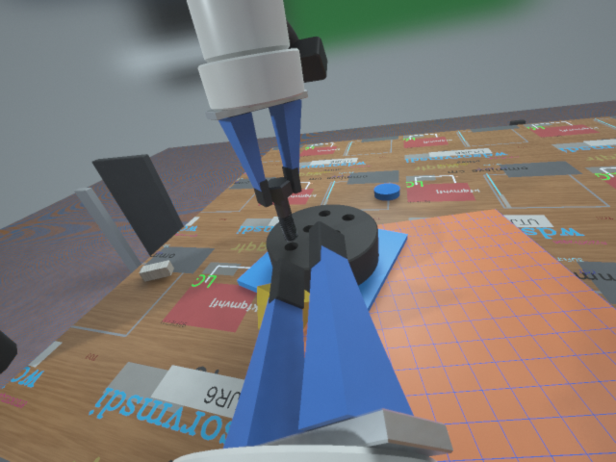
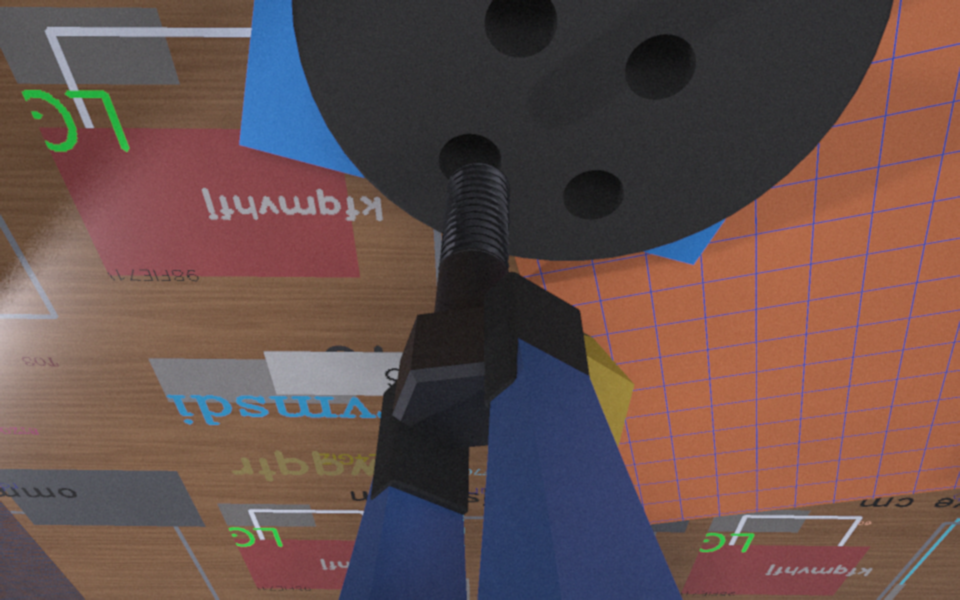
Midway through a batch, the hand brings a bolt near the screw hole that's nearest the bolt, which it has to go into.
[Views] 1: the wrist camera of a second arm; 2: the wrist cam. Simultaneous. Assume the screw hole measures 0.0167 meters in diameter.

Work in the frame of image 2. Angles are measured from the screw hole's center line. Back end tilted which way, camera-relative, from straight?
Away from the camera.

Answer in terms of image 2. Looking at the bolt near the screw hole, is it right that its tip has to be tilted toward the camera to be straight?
No

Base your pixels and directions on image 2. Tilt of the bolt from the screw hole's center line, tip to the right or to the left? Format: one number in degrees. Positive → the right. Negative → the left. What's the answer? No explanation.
+1.2

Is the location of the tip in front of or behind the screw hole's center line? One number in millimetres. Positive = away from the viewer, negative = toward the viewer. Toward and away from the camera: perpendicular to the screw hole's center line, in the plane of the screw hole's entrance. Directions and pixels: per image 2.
-0.7

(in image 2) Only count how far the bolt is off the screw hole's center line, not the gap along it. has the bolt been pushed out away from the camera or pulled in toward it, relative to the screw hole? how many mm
pulled in toward the camera, 0.7 mm

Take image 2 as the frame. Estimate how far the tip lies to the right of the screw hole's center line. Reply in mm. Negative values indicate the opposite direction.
+2.3

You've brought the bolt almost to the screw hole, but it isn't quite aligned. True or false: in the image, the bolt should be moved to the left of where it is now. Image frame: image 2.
True

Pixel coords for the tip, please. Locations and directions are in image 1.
[291, 237]

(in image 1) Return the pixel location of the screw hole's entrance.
[291, 246]

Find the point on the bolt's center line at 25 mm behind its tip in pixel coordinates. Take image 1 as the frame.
[286, 219]

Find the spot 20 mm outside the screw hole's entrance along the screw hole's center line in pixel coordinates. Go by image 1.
[287, 232]

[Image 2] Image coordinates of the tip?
[478, 186]

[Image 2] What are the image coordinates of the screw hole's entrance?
[470, 161]

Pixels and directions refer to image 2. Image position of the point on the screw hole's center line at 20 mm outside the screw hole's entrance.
[468, 207]

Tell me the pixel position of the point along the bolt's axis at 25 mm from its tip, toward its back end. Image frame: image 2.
[474, 253]

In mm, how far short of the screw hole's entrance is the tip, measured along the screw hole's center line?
12.3 mm

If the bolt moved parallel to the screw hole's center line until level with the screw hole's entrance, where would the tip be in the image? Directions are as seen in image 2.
[479, 159]

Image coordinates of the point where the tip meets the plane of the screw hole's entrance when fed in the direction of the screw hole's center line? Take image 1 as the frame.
[293, 246]
